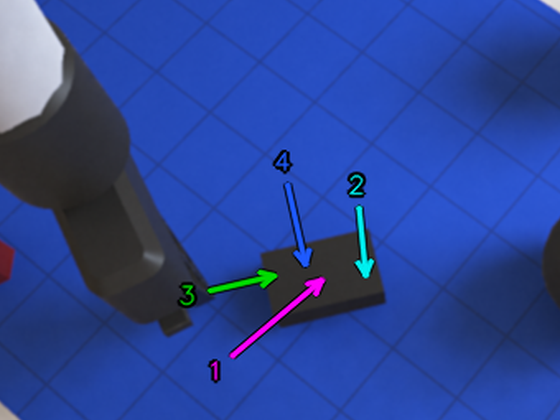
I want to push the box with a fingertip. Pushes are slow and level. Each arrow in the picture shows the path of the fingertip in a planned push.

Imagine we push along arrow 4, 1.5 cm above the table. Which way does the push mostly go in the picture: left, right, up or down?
down

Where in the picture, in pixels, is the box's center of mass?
(324, 278)

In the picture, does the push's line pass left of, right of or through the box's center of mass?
Left of it

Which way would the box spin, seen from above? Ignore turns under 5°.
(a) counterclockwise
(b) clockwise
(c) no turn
a
